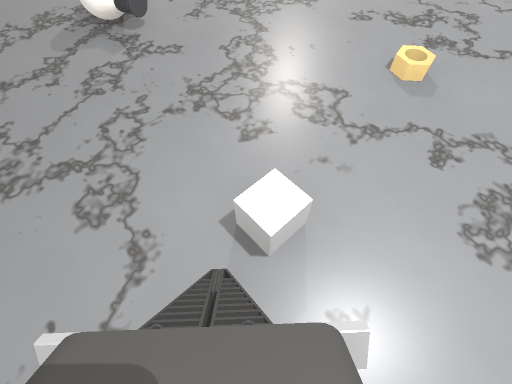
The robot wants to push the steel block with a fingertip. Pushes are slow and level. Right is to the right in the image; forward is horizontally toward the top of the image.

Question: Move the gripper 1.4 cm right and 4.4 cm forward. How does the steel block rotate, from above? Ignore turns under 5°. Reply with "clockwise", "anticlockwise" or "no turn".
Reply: clockwise
